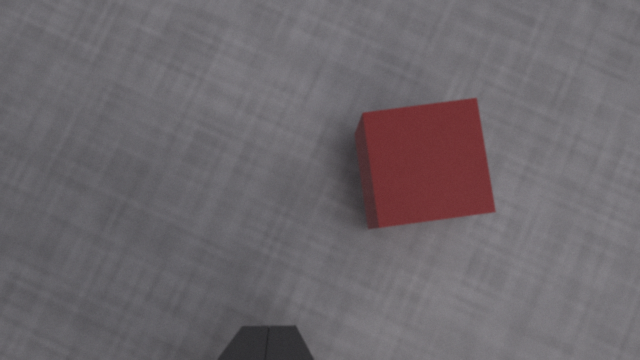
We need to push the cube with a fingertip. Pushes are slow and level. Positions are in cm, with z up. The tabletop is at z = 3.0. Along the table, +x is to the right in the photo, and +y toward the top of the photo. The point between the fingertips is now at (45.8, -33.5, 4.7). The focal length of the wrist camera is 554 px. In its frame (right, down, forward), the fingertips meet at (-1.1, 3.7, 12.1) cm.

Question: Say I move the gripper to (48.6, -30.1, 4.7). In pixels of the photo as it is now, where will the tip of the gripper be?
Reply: (398, 193)

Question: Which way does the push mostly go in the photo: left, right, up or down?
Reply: up

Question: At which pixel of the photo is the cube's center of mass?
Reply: (417, 169)

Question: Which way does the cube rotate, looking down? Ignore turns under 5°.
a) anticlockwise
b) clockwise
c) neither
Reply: c
